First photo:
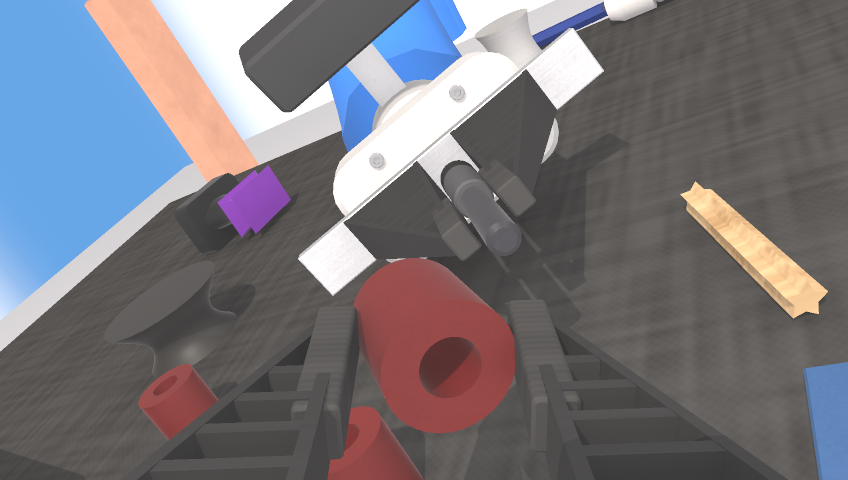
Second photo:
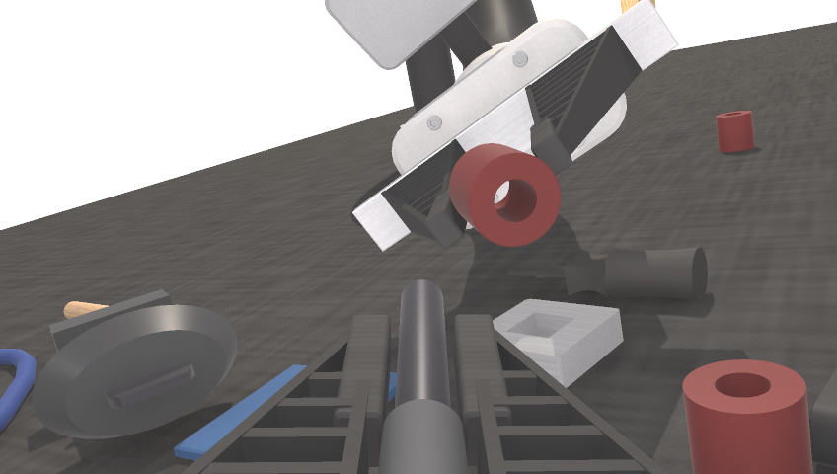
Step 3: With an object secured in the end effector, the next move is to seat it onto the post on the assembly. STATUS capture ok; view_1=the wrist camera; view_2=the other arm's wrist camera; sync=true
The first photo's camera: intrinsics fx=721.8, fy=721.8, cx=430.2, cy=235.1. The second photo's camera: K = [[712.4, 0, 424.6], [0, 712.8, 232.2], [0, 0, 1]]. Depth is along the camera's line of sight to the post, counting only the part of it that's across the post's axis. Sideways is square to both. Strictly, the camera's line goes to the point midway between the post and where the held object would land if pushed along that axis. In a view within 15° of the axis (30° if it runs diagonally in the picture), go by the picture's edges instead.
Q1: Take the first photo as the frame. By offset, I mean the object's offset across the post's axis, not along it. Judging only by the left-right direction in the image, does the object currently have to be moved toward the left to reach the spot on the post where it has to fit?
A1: No
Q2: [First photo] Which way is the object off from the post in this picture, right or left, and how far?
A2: Left, 21.6 mm
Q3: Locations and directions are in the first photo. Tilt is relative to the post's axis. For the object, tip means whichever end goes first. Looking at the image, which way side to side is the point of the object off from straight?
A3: Left
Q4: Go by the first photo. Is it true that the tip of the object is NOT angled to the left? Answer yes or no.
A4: no
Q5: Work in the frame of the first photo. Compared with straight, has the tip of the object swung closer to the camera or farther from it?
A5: closer
